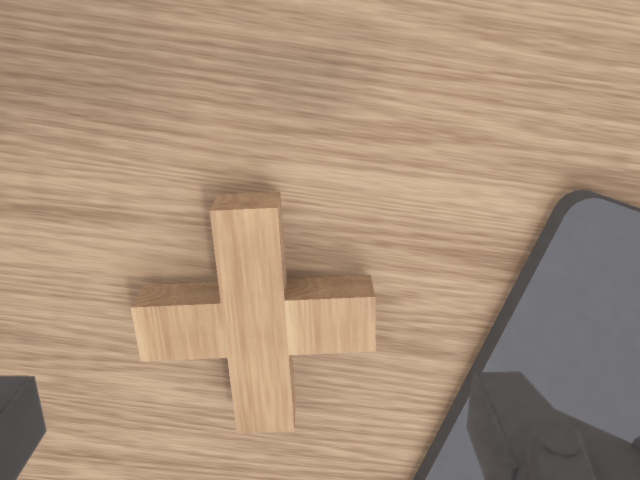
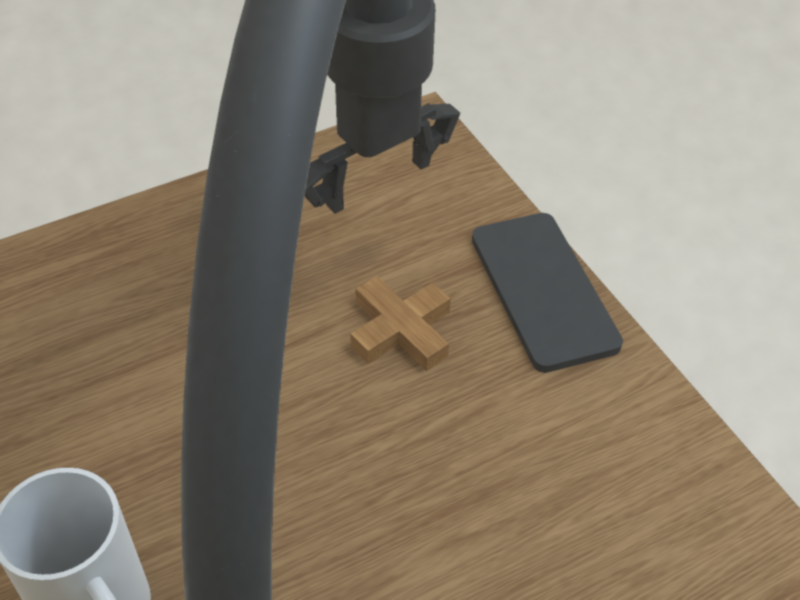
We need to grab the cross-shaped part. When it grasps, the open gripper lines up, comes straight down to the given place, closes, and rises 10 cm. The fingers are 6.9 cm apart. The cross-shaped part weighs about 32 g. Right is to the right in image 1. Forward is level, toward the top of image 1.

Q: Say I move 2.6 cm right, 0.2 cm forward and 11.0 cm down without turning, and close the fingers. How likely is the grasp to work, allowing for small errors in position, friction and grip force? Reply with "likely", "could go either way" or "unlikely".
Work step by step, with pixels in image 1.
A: Open fingertips: [259, 188] and [467, 187]
Their height above the table: 0.5 cm
Way in: a finger hits the cross-shaped part at [256, 208].
Answer: unlikely
